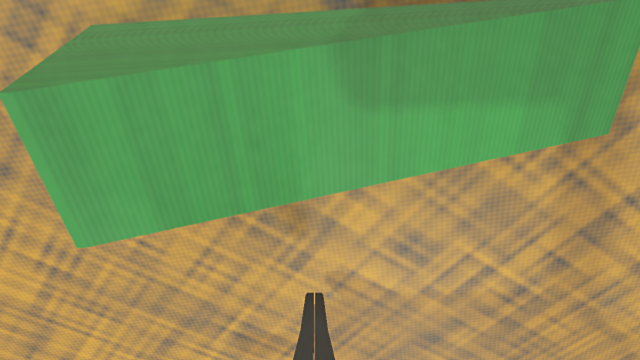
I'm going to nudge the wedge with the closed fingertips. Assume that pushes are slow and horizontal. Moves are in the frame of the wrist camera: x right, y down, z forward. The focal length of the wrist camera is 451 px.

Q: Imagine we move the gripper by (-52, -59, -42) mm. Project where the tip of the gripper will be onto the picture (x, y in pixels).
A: (35, 40)

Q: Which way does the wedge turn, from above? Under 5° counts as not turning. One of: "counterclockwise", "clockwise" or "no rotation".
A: clockwise

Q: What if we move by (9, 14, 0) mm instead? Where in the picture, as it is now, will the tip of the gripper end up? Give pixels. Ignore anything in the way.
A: (347, 348)
